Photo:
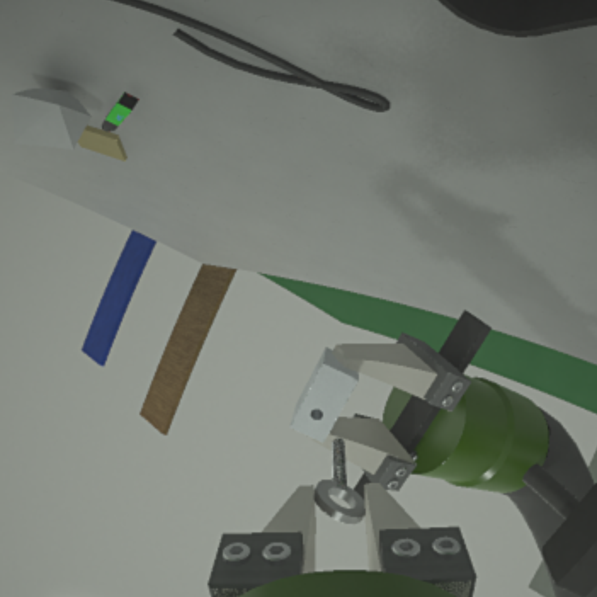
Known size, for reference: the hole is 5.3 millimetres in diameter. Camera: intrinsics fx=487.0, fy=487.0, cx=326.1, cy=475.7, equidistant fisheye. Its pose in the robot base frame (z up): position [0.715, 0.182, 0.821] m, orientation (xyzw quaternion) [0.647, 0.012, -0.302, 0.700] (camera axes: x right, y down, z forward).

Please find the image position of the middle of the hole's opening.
[316, 414]

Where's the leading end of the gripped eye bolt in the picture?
[338, 443]

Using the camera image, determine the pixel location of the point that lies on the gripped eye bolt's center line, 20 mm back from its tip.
[339, 469]

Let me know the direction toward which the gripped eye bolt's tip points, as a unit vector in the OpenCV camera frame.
[0.01, -0.50, 0.86]

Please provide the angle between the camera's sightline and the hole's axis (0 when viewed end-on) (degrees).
23

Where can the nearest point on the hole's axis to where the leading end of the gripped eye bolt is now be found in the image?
[313, 438]

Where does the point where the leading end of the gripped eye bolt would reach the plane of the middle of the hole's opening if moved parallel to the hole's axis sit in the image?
[339, 418]

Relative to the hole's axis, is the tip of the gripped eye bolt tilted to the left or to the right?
Left

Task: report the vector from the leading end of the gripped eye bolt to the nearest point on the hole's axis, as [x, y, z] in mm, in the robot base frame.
[-8.2, 4.3, 2.3]

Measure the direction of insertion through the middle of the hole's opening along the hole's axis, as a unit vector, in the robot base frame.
[-0.51, -0.80, -0.33]
